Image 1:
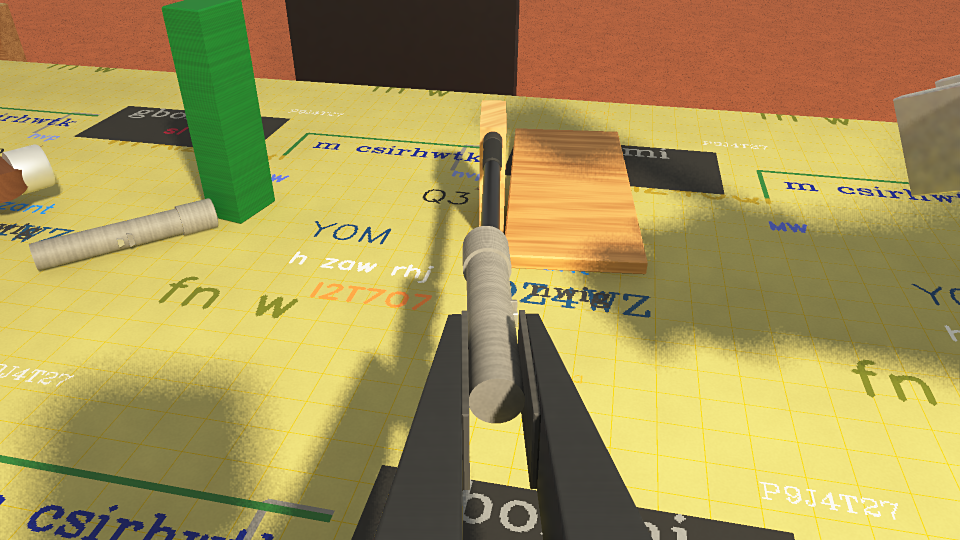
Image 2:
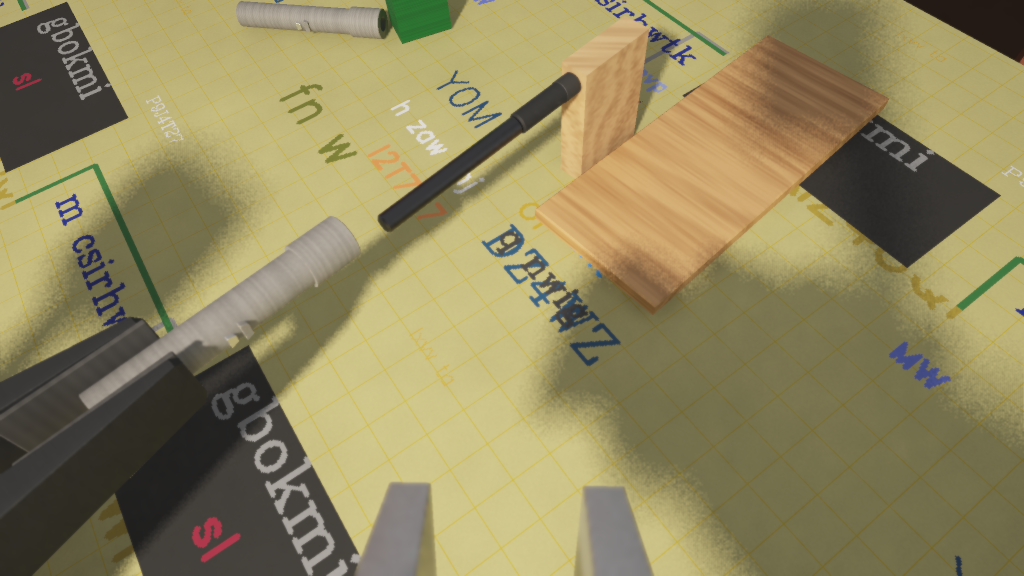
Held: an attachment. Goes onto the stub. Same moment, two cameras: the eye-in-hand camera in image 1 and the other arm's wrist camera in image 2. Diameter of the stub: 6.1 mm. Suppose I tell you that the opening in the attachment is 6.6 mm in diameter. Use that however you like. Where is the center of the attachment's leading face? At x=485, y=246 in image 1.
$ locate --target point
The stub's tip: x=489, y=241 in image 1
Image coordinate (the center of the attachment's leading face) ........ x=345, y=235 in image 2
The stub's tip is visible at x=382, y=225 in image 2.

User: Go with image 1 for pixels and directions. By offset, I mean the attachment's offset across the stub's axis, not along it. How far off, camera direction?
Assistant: 4.7 mm too close to the camera.
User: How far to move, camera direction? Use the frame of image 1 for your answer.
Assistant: 4.7 mm away from the camera.
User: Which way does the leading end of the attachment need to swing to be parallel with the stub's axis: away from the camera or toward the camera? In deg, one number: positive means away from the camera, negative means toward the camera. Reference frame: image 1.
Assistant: -5
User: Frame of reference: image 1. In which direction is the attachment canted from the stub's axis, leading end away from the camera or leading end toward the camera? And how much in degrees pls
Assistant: 5° away
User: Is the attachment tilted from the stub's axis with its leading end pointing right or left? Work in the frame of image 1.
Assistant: Left
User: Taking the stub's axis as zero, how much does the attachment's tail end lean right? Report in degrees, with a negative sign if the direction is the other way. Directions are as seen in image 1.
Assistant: 3
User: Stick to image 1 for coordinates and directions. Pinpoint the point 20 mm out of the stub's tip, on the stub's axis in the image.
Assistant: x=488, y=277
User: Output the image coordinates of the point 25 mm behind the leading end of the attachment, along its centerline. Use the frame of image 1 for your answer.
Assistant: x=488, y=289
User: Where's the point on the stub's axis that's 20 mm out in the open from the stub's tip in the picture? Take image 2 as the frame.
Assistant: x=325, y=268
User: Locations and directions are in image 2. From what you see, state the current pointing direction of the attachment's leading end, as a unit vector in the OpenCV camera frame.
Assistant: [0.67, -0.60, 0.43]
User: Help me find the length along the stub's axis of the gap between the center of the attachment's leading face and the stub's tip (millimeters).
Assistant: 10.9
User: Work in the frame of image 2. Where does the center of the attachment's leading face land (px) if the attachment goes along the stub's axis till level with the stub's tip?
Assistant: x=376, y=212
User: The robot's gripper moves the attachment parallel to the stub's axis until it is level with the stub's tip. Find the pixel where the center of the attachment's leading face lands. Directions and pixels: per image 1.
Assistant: x=486, y=227
